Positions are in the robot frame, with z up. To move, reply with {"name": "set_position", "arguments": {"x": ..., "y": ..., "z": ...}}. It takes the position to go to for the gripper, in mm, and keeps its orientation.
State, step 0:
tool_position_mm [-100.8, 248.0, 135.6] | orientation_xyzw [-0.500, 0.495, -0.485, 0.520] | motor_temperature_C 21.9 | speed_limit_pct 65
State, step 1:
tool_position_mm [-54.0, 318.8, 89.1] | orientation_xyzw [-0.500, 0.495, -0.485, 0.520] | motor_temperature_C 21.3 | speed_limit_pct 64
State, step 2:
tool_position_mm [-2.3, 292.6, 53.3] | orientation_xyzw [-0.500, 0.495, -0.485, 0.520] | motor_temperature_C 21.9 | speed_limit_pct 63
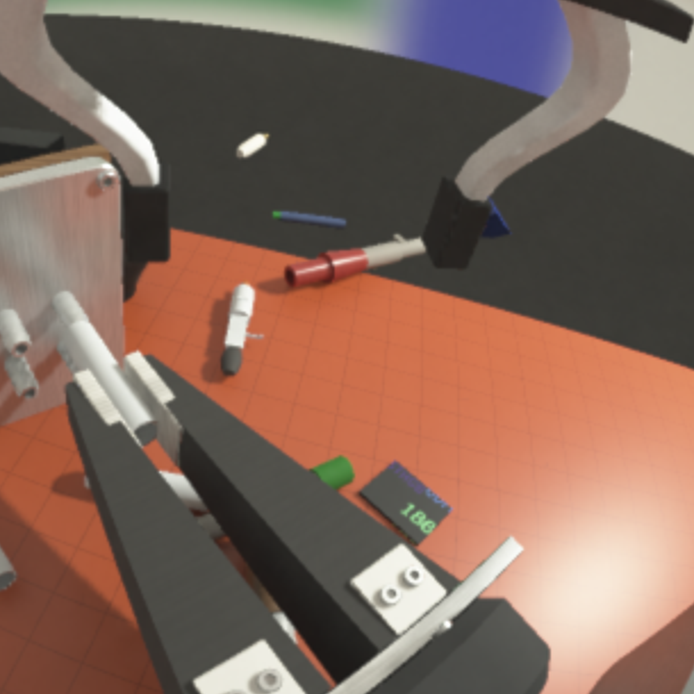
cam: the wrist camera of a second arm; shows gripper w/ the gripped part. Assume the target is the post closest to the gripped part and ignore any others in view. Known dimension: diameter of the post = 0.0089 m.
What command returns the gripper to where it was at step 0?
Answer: {"name": "set_position", "arguments": {"x": -100.8, "y": 248.0, "z": 135.6}}

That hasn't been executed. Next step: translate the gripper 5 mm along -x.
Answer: {"name": "set_position", "arguments": {"x": -7.3, "y": 292.6, "z": 53.3}}
